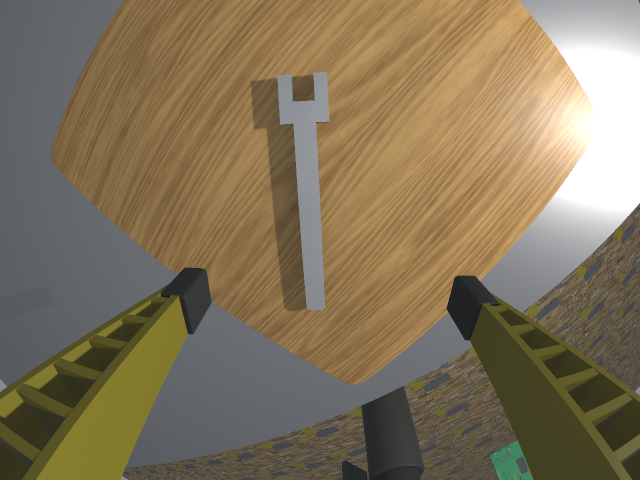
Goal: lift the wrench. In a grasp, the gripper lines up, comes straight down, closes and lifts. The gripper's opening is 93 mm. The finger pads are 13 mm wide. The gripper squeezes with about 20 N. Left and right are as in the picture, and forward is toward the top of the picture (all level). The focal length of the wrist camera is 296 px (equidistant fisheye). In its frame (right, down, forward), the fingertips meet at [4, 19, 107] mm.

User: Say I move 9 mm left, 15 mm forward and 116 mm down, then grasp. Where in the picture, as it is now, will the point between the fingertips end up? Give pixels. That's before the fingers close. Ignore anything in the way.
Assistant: [315, 189]

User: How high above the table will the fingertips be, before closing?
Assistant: 5 mm

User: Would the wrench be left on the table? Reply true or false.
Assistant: false

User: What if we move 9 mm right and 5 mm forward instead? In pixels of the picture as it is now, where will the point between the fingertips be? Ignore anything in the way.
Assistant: [356, 280]

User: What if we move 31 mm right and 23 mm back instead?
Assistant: [404, 338]

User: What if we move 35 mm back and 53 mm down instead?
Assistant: [328, 297]

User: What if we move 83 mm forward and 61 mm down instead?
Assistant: [330, 80]

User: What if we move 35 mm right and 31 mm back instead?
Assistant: [411, 352]

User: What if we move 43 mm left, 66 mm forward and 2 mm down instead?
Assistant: [203, 107]

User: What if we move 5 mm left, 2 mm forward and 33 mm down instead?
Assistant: [319, 252]

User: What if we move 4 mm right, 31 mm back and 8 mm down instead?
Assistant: [338, 343]
